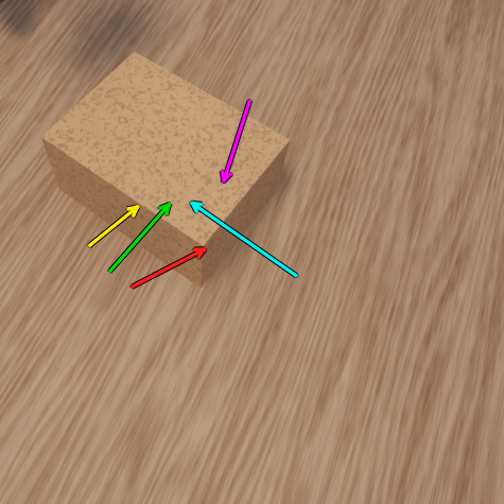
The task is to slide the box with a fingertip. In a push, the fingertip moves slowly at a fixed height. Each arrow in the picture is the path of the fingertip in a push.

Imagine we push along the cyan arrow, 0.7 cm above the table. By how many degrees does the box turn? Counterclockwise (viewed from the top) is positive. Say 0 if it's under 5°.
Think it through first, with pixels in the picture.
The push goes from (296, 275) to (192, 203).
In the picture, it goes mostly left.
The center of mass is at (166, 166). Projected to the push's height, it's at (167, 184).
The push's line passes through the center of mass.
Pushing left, through the center of mass, slides it with almost no turn.
Answer: 0
